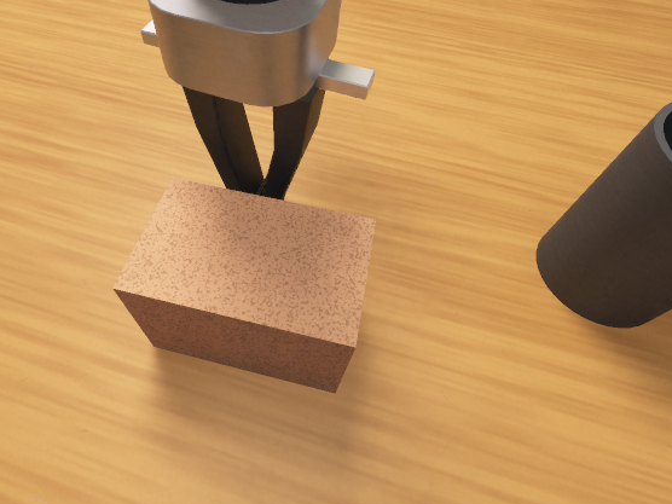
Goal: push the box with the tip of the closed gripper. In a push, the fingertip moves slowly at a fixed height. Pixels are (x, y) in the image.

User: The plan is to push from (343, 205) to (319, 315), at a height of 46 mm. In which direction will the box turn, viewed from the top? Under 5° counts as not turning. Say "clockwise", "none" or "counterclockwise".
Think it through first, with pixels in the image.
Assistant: In the image, it goes mostly down.
The center of mass is at (255, 288). Projected to the push's height, it's at (254, 274).
The push's line passes right of the center of mass.
Pushing down, right of the center of mass, turns it clockwise.
Answer: clockwise
